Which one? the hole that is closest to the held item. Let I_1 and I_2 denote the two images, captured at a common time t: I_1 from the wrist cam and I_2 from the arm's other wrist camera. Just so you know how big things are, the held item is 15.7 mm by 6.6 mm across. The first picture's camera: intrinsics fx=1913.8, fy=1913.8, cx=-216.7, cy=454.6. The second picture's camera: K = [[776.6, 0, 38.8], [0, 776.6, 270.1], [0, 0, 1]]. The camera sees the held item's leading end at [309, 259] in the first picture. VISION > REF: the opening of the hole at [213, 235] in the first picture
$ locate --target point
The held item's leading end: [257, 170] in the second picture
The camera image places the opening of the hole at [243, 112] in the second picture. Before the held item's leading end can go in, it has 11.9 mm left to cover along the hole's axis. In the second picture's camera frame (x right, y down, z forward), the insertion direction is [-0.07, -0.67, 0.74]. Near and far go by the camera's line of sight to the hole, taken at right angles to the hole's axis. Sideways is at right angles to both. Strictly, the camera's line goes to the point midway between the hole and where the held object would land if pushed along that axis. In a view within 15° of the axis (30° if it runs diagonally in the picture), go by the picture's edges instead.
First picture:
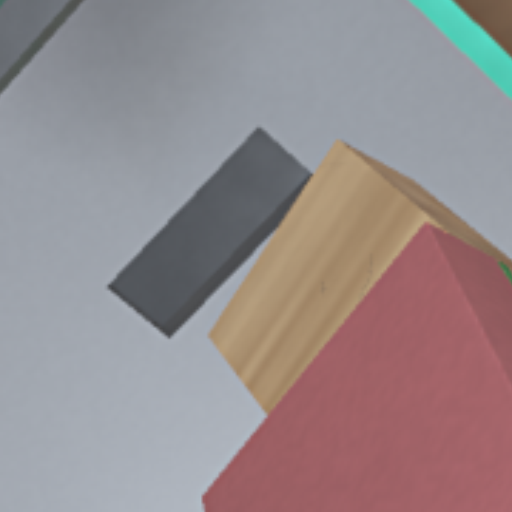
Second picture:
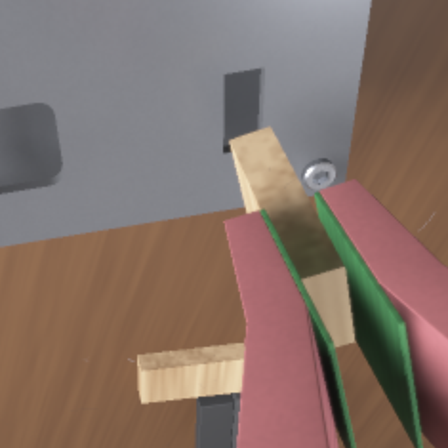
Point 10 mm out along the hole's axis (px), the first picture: [253, 285]
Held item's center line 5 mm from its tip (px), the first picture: [335, 285]
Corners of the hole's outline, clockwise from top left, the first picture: [259, 125], [322, 182], [169, 339], [106, 286]
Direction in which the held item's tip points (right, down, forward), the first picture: [-0.09, -0.44, 0.89]
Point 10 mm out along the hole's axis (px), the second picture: [260, 143]
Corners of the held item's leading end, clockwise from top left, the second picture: [229, 140], [270, 126], [284, 199], [246, 211]
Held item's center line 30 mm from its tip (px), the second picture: [318, 298]
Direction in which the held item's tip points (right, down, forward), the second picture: [-0.07, -0.68, 0.73]
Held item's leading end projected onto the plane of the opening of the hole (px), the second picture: [238, 132]
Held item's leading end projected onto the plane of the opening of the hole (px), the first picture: [257, 201]
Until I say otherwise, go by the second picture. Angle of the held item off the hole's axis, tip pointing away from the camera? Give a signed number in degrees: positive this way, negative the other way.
-1
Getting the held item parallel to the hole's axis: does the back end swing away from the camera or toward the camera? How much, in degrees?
Toward, 1 degree
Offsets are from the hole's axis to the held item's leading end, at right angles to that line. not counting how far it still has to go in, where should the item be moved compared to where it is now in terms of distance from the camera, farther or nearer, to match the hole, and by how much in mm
nearer, 3.3 mm
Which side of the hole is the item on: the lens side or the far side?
the far side
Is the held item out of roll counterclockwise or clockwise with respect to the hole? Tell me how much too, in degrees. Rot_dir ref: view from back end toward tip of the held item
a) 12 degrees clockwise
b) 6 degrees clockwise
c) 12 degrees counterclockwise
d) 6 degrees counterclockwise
c
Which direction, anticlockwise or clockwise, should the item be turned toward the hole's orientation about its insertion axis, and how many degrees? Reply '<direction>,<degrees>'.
clockwise,12
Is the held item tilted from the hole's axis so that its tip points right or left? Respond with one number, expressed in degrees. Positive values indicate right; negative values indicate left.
+1
